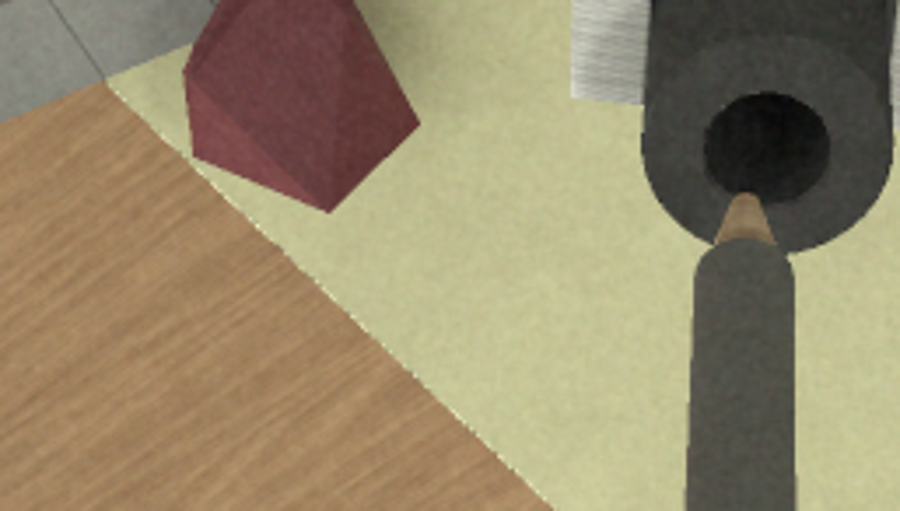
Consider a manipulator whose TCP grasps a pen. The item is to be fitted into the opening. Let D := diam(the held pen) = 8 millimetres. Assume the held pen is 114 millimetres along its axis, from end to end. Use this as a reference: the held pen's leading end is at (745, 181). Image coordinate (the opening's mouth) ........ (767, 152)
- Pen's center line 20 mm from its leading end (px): (743, 330)
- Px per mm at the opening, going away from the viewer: 10.4
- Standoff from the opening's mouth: 3.9 mm
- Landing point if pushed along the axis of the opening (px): (746, 155)
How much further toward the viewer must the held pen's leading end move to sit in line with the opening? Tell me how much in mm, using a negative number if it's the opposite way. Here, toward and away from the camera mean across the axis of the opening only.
0.3
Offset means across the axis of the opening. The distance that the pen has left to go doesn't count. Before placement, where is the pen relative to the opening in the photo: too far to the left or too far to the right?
It's too far to the left.
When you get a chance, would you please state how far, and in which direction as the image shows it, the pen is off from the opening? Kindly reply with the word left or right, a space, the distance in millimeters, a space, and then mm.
left 1.8 mm
